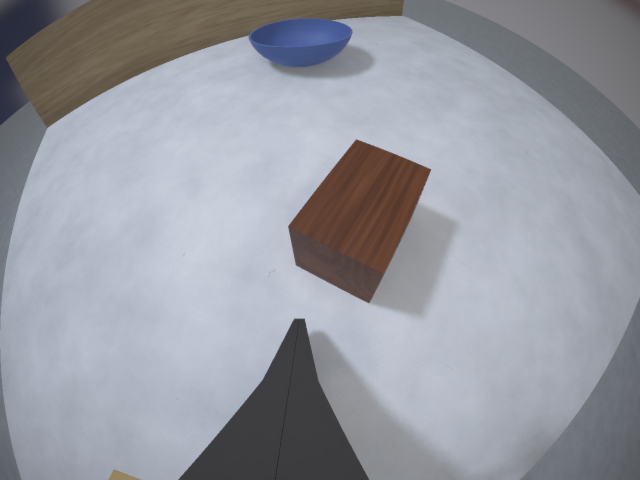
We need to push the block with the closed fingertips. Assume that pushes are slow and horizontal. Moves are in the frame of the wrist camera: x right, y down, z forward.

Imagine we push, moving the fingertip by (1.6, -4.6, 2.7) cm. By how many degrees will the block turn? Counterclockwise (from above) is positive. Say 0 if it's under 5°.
-11

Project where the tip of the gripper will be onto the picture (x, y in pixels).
(326, 248)

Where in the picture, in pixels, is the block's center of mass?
(363, 217)
